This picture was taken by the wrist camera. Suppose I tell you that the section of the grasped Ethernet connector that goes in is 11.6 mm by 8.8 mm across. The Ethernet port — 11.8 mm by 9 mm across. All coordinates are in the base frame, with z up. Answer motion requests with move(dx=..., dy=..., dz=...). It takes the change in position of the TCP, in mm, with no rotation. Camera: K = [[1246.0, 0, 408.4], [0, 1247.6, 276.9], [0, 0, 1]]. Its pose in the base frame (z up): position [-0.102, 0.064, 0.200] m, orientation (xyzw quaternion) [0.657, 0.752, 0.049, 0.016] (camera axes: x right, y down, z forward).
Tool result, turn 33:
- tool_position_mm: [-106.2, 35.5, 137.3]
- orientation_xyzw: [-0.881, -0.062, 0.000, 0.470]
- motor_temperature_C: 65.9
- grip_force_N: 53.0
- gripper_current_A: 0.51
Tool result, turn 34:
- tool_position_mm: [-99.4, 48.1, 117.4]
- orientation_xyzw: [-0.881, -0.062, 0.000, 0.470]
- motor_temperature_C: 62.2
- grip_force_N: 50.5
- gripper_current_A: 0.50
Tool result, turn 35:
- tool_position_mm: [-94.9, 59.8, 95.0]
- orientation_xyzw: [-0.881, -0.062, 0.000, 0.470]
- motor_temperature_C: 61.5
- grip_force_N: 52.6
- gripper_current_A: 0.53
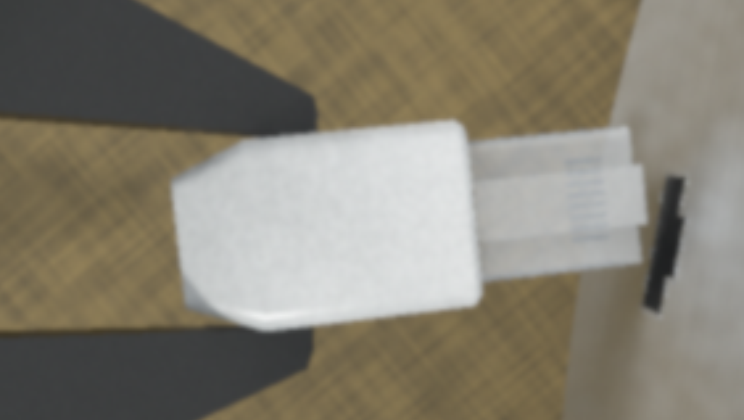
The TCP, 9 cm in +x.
move(dx=90.0, dy=0.0, dz=0.0)

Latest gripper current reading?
0.53 A

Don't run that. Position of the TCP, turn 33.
[-106.2, 35.5, 137.3]
